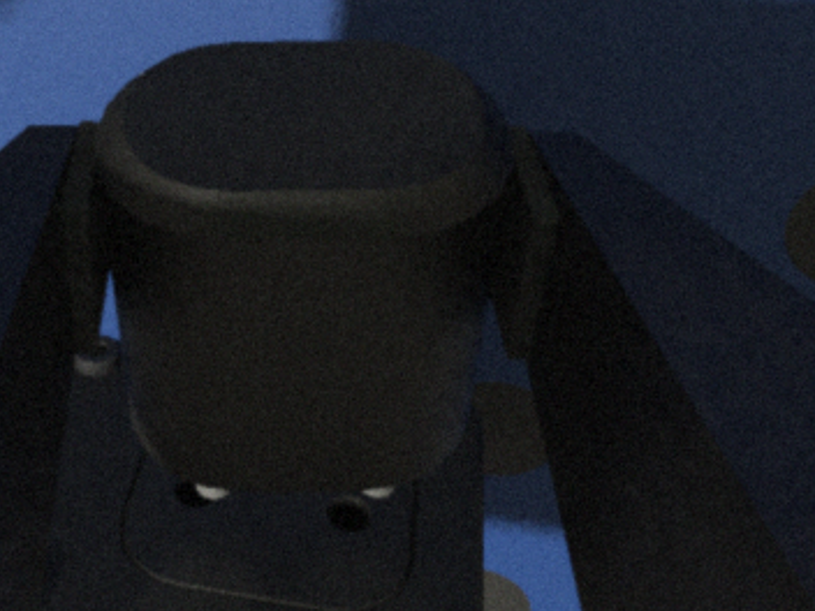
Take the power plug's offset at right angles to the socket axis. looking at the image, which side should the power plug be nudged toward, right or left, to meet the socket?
left
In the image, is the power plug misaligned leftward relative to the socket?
No
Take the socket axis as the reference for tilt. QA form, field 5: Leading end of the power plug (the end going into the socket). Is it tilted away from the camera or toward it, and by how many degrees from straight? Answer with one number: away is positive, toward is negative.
8°
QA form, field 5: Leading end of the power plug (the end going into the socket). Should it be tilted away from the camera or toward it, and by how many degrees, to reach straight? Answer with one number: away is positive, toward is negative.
-8°
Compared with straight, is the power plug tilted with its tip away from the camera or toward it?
It's tilted with its tip away from the camera.
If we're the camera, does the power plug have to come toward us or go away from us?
away from us
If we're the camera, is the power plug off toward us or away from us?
toward us
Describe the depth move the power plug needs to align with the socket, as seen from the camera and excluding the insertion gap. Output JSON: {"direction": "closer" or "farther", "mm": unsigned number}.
{"direction": "farther", "mm": 3}
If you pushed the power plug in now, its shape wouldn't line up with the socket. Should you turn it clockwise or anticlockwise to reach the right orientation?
Turn it clockwise.
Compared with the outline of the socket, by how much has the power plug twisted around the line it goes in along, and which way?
Anticlockwise, 10°.
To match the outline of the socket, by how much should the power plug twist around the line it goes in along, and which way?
Clockwise, 10°.
